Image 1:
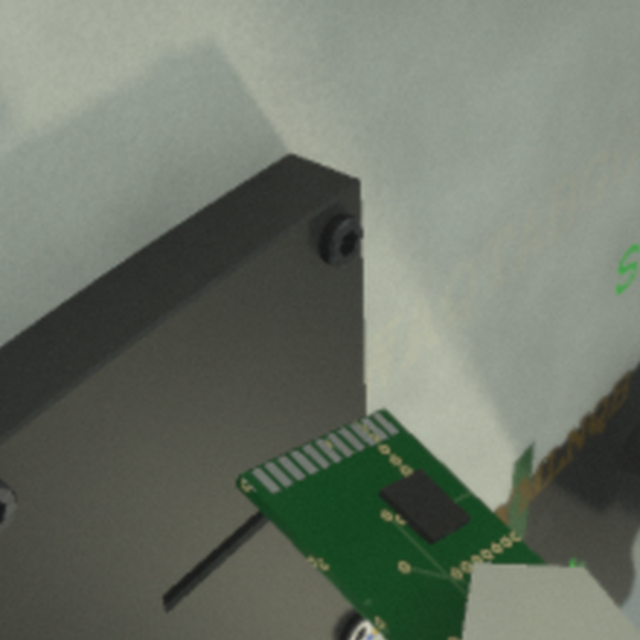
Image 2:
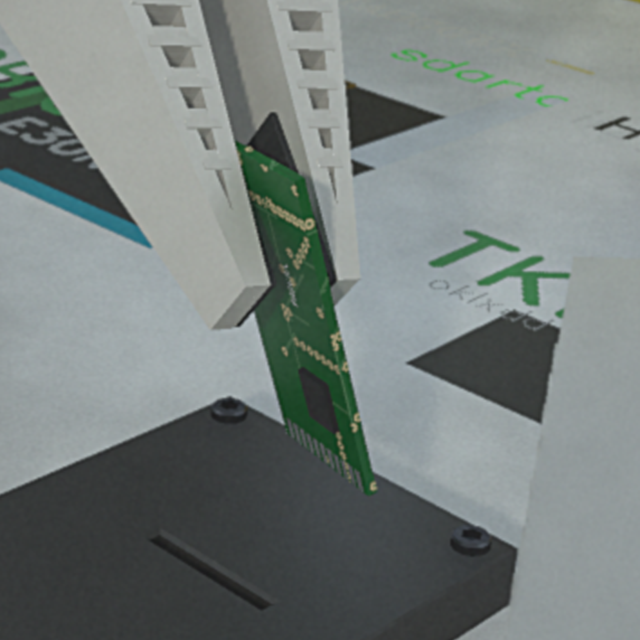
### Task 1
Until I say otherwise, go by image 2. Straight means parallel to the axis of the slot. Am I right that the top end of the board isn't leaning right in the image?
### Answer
Yes

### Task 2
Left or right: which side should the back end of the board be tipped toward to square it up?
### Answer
Right

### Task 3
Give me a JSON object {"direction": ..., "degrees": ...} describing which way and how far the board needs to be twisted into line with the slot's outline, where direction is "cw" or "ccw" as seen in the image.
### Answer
{"direction": "ccw", "degrees": 14.6}

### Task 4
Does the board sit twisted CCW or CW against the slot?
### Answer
It sits twisted 14.6° CW.

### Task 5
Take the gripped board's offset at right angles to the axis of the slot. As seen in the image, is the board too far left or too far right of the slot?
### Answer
Too far right

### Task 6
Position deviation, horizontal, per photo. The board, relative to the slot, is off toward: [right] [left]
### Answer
Right

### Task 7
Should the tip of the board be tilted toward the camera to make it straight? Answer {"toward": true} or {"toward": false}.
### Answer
{"toward": true}

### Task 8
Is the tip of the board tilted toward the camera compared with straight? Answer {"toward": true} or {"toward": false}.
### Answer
{"toward": false}

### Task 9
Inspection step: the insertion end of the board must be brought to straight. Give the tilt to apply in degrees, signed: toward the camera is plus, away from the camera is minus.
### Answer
4.8°

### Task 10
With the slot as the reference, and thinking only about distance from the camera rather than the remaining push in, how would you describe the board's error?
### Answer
Further from the camera than the target

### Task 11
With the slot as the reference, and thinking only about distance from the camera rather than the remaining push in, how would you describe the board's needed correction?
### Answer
Closer to the camera

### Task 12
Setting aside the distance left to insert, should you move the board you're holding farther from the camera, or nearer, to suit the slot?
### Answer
Nearer
